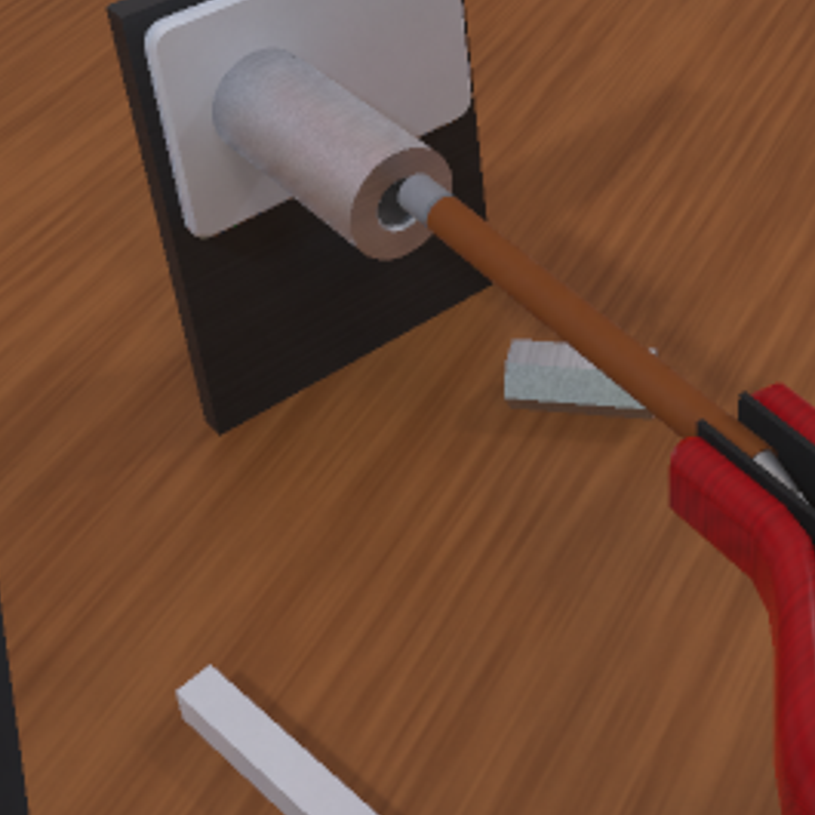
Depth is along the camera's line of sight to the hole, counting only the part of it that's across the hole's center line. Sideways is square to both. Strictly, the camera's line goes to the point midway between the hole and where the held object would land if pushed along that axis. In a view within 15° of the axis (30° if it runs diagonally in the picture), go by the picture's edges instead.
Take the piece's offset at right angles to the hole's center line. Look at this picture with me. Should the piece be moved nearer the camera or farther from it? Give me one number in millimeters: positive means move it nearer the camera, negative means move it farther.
-4.9 mm

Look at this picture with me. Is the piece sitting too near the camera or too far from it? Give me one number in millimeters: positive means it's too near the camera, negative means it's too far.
+4.9 mm

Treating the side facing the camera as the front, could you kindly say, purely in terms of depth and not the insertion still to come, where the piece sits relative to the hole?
In front of it

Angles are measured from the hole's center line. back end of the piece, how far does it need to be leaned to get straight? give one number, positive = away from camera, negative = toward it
-2°

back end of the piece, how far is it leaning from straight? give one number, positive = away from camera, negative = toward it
+2°

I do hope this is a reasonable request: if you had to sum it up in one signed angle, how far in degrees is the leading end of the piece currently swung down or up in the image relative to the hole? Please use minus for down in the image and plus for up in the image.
+2°

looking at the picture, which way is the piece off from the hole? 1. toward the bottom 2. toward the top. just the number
2
